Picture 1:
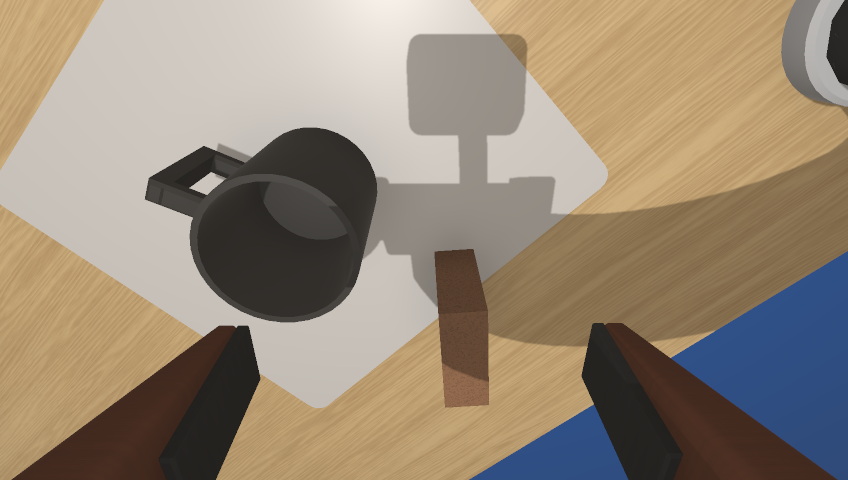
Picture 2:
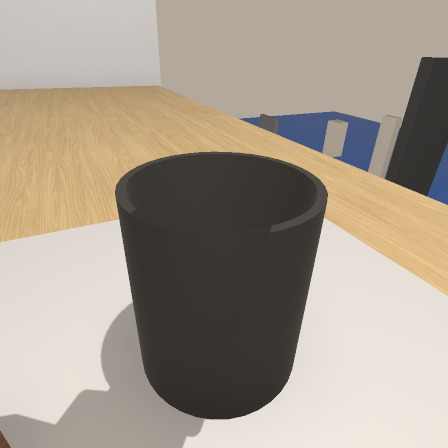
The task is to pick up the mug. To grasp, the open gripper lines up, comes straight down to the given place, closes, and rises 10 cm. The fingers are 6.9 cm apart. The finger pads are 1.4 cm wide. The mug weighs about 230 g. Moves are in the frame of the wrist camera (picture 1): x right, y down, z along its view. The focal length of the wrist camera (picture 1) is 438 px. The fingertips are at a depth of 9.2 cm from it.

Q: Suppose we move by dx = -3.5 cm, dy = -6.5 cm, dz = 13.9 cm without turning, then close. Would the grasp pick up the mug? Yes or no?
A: No

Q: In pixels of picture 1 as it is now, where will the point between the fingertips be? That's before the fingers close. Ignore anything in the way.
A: (355, 159)

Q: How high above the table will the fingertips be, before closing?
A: 5.3 cm
